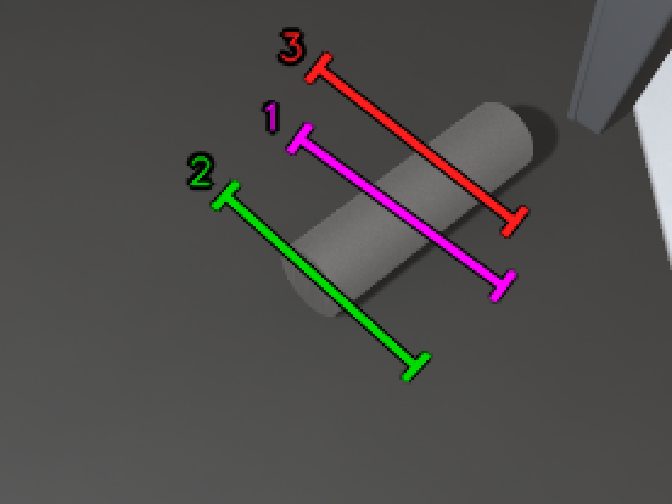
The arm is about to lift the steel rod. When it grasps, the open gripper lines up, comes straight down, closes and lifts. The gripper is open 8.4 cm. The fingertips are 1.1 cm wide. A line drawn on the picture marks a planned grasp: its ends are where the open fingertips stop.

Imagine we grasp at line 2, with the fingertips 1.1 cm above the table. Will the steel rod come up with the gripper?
Yes
